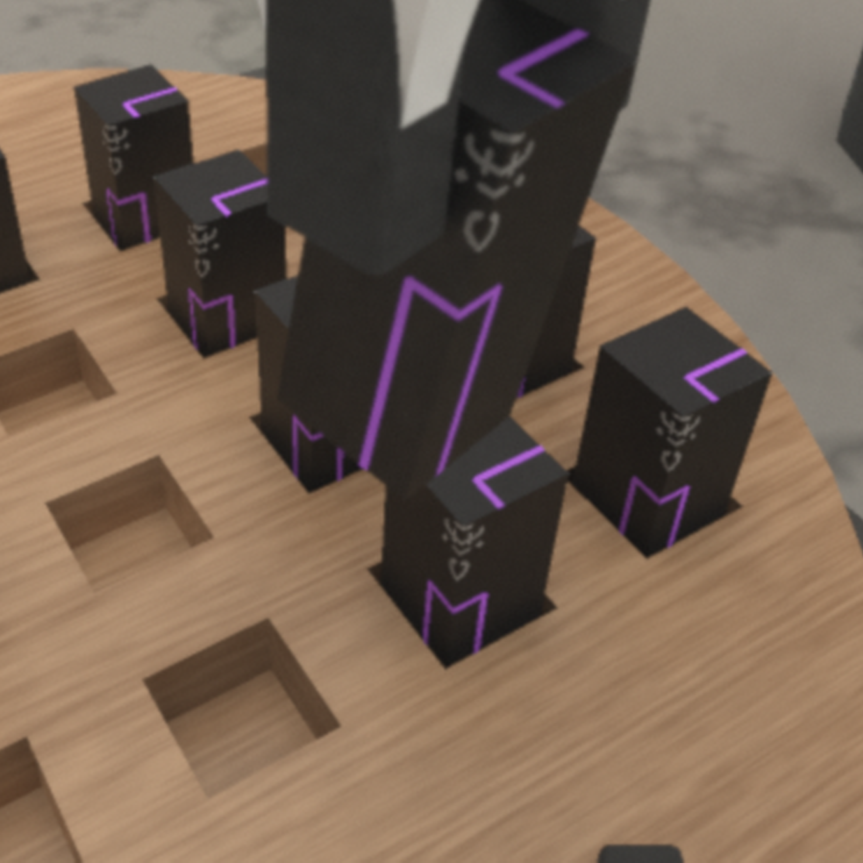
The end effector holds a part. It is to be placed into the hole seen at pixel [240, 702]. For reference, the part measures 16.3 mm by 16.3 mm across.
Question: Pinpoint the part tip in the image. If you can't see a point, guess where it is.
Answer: (394, 407)
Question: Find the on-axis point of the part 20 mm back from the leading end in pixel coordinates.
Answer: (436, 250)
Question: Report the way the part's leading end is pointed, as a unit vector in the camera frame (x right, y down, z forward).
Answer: [-0.11, 0.74, 0.67]
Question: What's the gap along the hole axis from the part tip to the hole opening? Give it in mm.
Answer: 58 mm
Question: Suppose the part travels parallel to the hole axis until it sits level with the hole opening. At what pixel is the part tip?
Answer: (377, 724)
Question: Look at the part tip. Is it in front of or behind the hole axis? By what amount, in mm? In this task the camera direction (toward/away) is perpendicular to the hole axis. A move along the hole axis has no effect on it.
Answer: 3 mm in front
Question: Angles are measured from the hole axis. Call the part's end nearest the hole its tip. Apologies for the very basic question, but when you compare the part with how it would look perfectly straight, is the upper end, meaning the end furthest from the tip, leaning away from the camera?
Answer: No
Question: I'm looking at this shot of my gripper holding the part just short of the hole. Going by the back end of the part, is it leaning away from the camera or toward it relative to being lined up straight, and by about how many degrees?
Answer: Toward the camera, 2.1°
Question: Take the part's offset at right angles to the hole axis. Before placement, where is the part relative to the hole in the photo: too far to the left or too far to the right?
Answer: It's too far to the right.
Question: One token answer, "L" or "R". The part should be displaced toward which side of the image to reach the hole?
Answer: L
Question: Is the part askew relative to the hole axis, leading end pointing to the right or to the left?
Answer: left
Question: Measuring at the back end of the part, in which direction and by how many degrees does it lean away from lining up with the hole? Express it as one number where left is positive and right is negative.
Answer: -7.9°
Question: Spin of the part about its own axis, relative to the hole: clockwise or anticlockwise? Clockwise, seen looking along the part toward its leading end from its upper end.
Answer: anticlockwise
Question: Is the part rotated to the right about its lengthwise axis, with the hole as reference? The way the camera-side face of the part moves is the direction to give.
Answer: yes
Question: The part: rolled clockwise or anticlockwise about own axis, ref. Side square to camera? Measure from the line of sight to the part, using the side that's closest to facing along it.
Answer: clockwise
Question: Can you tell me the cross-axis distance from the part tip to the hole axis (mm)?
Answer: 18
